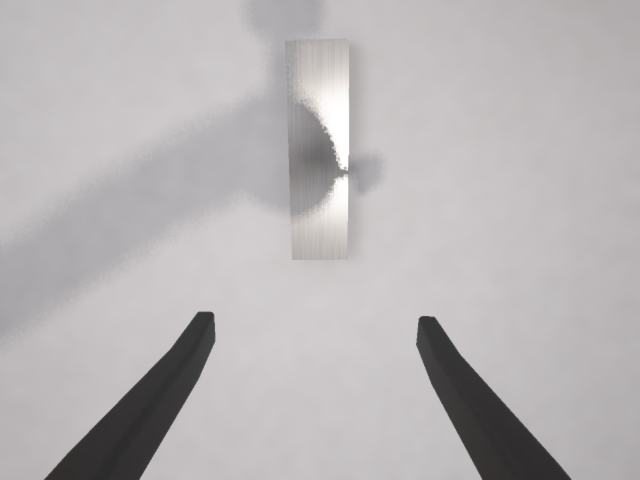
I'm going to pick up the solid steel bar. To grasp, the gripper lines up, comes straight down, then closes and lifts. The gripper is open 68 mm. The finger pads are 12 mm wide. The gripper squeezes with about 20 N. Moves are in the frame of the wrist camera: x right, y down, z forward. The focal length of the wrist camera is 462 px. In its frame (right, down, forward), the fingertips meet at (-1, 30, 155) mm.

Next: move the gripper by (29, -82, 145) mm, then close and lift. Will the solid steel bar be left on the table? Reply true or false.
true

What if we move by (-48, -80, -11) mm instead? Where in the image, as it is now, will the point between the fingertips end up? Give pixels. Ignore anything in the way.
(161, 79)

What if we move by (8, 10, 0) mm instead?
(340, 360)
